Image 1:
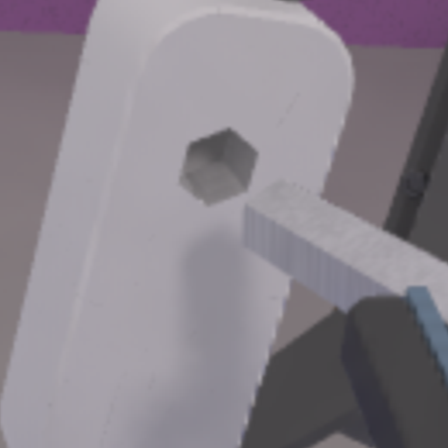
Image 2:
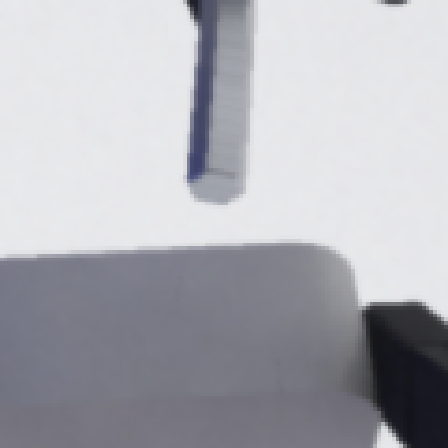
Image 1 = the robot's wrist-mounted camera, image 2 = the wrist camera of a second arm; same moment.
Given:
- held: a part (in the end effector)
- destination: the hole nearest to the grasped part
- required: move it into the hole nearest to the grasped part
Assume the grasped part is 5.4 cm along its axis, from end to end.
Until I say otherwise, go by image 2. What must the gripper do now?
Tilt the part's back end 9° left and 2° away from the camera, pivoting on its tip. Turn it 12° clockwise, as seen from its back end. Move the part 2 mm left. Then slide it straight in.
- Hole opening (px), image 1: [218, 167]
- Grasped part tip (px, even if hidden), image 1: [277, 219]
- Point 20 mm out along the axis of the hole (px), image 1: [273, 238]
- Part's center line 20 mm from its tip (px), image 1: [368, 272]
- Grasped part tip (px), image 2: [215, 189]
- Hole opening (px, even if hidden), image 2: [217, 304]
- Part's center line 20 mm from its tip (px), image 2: [223, 79]
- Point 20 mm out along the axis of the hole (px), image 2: [202, 185]
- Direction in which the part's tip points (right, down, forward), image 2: [-0.14, 0.85, -0.50]
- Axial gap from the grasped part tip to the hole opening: 19 mm
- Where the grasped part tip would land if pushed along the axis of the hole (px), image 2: [230, 302]
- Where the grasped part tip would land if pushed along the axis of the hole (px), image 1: [224, 153]
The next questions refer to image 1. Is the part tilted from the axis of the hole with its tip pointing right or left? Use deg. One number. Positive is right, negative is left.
-4
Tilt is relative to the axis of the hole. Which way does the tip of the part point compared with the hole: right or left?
Left
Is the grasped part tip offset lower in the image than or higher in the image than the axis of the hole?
Higher
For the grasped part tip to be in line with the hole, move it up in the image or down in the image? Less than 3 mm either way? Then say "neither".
neither
